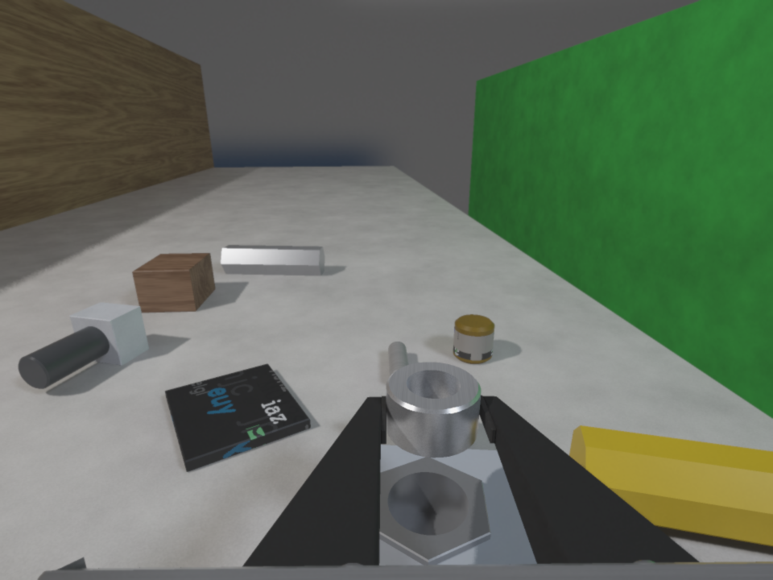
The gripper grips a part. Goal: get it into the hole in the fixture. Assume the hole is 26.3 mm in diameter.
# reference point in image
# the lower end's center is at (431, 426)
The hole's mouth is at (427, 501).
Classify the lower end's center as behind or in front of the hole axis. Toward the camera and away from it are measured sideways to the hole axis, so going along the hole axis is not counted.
In front
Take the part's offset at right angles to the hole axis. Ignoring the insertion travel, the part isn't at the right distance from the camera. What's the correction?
Move it farther from the camera.
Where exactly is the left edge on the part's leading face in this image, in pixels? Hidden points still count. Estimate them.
(386, 423)
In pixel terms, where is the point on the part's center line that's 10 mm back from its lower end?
(432, 396)
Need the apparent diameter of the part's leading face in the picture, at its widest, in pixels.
91 px
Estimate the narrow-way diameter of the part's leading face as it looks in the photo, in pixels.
56 px
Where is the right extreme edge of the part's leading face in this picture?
(477, 429)
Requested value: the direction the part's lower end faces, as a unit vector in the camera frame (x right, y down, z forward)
[0.00, 0.94, 0.35]
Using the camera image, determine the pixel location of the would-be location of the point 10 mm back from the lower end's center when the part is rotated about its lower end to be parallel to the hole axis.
(432, 396)
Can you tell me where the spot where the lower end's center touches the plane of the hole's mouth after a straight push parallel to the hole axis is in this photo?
(428, 517)
